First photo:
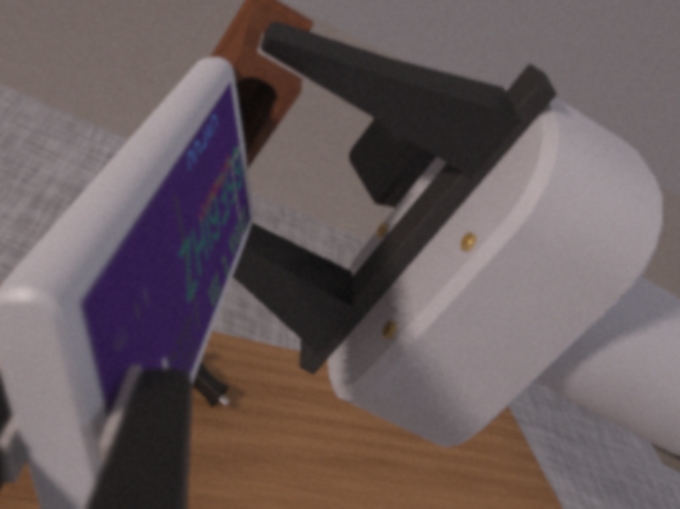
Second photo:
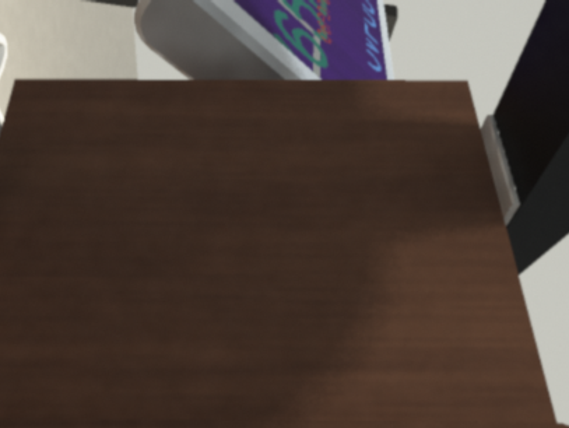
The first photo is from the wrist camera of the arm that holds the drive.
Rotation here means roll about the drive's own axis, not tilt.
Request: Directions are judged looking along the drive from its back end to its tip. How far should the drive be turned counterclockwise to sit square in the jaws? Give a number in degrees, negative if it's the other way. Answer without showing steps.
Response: -5.7
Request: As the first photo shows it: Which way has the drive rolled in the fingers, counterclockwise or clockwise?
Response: Counterclockwise
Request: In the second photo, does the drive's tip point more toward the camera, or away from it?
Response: Toward
